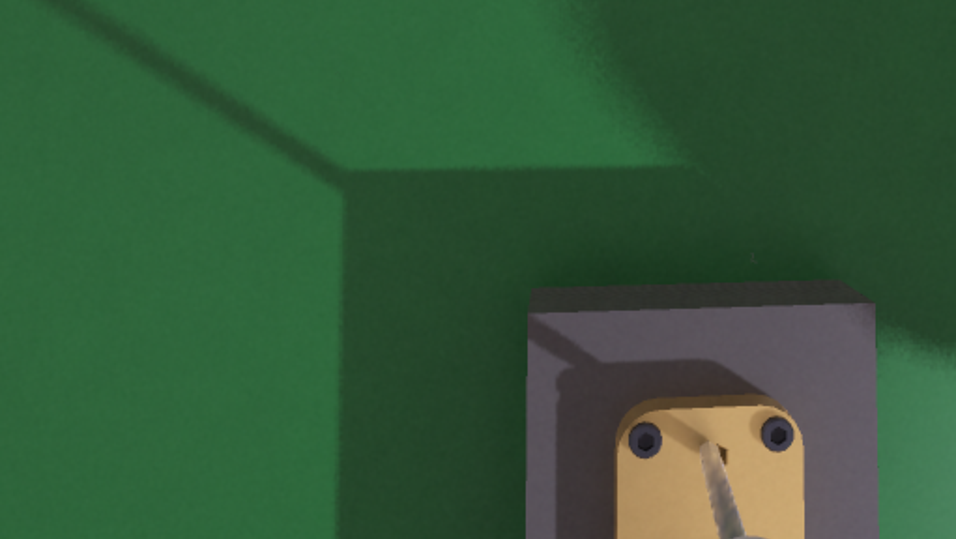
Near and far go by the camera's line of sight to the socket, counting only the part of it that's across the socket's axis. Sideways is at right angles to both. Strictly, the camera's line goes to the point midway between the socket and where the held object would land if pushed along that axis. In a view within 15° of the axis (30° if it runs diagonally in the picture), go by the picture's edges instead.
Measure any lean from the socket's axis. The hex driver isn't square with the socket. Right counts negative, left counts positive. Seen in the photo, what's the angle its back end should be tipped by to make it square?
-2°
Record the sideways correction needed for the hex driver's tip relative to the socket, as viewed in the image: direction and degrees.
Left, 2°
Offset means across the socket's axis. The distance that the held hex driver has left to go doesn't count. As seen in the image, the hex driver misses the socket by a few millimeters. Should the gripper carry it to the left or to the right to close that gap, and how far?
To the right, 1.0 mm
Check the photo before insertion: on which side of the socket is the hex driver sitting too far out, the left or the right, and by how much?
The left, 1.0 mm
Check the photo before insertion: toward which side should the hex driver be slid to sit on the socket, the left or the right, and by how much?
The right, 1.0 mm
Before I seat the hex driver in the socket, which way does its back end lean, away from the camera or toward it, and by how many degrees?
Toward the camera, by 5 degrees.
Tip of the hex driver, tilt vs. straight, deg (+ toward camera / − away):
-5°
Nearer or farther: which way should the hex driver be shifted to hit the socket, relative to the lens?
Farther
